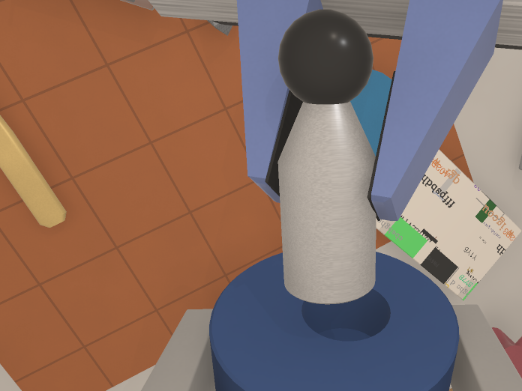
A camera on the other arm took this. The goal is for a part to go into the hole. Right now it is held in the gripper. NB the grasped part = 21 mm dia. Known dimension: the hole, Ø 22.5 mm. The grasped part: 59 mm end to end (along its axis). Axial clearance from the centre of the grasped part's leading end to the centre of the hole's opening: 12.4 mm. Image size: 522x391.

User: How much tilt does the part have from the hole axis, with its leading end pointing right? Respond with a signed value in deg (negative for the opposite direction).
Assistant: 3
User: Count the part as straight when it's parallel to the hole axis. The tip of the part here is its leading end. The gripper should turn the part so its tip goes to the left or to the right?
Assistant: So the tip goes to the left.
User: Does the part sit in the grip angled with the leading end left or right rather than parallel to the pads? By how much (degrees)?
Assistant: 4° right
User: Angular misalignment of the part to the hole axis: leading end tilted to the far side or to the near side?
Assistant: Near side
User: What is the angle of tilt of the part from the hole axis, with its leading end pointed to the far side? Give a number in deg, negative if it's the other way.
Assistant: -9
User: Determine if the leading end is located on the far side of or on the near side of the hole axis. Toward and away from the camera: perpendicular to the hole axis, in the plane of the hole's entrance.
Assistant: Near side
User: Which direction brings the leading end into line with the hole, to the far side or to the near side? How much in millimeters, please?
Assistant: 5 mm to the far side
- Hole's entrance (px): (346, 309)
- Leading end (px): (329, 282)
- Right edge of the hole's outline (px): (390, 311)
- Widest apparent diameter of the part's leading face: 86 px
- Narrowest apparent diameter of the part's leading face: 41 px
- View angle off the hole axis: 49°
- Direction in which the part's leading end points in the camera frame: [0.00, 0.94, 0.34]
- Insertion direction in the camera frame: [-0.05, 0.87, 0.48]
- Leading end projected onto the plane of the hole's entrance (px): (328, 322)
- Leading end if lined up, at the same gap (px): (348, 269)
